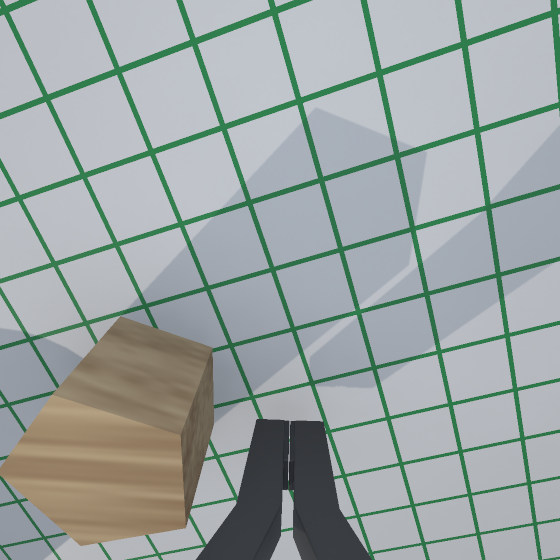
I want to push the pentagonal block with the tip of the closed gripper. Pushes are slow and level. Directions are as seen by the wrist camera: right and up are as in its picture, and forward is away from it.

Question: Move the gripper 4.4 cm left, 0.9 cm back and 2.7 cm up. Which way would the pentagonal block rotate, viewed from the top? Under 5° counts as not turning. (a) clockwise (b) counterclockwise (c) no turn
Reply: b
